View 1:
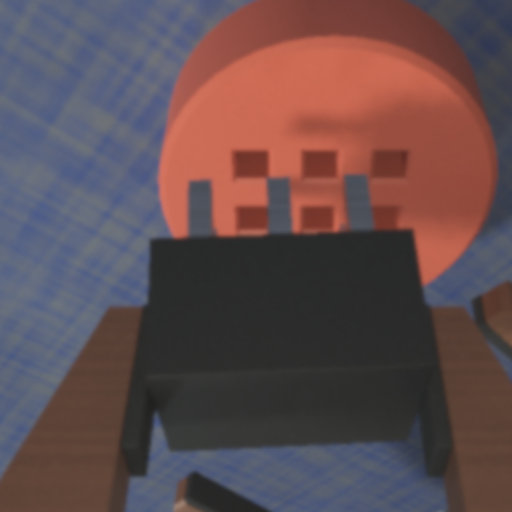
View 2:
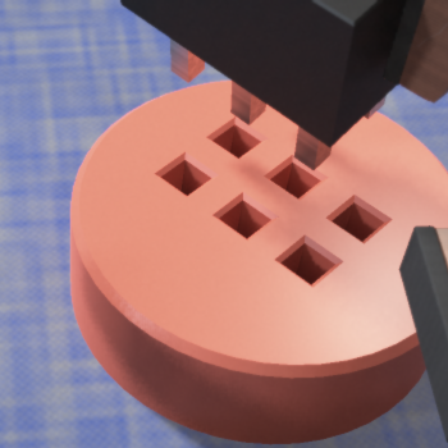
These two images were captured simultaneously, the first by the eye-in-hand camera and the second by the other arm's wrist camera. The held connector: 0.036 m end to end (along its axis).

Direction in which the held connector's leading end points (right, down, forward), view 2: [0.10, 0.45, 0.88]
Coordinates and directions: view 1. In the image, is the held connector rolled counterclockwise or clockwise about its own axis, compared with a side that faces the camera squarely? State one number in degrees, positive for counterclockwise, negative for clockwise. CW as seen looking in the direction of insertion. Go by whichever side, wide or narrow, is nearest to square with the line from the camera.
-2
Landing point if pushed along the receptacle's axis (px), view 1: [278, 163]
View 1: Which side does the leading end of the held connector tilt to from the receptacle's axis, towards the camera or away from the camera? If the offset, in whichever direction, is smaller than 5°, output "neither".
Towards
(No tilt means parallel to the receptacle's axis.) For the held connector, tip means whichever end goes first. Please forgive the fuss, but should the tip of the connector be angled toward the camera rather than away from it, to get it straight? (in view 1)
No
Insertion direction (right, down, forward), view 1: [0.00, -0.77, 0.64]
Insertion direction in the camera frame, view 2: [-0.01, 0.61, 0.79]
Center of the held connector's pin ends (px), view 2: [275, 87]
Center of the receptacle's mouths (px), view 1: [320, 194]
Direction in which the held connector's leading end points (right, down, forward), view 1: [-0.05, -0.88, 0.47]
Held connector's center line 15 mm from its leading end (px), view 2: [282, 15]
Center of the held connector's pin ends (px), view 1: [278, 209]
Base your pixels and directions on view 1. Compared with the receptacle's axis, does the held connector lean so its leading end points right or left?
Left
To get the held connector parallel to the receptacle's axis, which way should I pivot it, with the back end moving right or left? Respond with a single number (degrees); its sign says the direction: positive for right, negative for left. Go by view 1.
-3
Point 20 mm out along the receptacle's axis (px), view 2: [294, 93]
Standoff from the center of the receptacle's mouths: 12.7 mm
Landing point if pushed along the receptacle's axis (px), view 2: [262, 150]
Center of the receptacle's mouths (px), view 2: [271, 196]
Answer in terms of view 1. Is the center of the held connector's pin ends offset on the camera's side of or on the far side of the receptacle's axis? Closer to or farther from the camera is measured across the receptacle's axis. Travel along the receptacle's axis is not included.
Camera's side
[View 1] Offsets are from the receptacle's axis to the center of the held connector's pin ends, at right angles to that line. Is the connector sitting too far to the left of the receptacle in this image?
Yes
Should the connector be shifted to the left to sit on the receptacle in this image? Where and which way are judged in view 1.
No
